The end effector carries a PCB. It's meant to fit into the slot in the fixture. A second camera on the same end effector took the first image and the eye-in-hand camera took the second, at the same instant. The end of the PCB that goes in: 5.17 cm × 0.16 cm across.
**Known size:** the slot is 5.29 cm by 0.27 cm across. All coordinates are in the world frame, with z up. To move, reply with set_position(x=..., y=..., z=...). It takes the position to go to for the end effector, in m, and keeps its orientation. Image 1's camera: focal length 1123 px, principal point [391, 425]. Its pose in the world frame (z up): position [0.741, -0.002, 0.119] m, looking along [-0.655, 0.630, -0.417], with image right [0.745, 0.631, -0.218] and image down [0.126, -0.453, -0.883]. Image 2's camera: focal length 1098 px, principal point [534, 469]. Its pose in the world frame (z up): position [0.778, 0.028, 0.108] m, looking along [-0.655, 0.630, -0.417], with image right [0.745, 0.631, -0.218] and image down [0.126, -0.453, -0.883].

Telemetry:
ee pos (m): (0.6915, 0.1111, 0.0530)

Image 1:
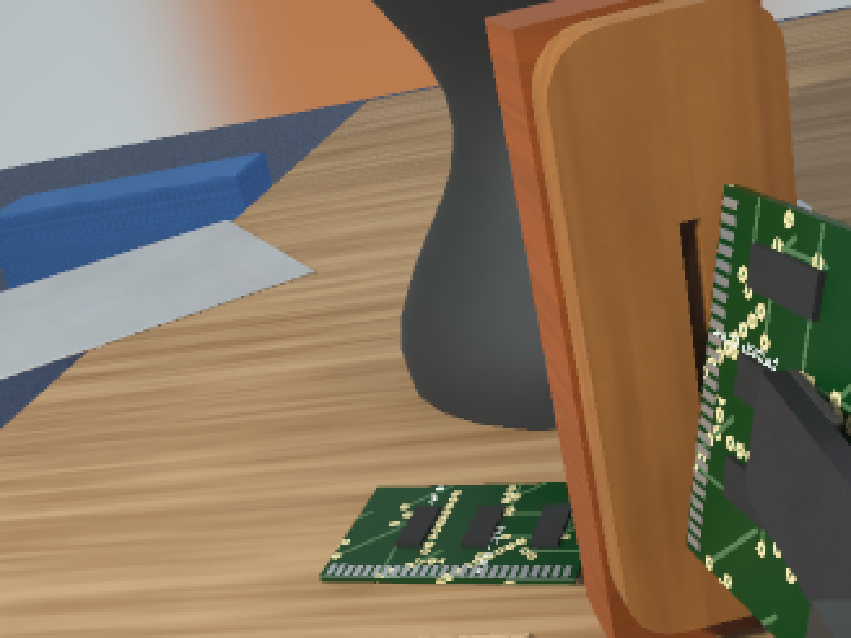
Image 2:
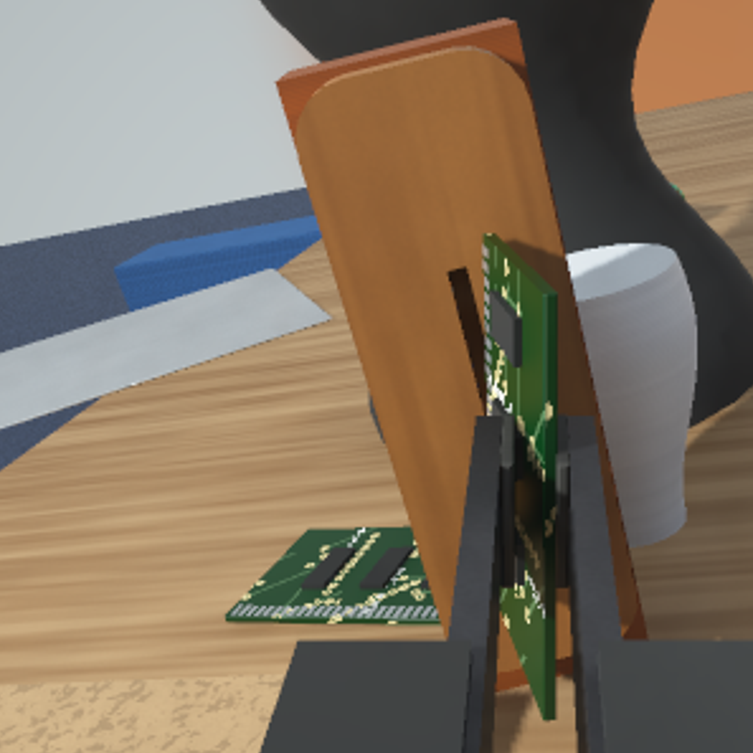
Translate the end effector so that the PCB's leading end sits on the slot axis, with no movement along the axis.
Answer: set_position(x=0.6918, y=0.1114, z=0.0479)
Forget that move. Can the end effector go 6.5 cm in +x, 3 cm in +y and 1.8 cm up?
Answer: set_position(x=0.7565, y=0.1411, z=0.0710)
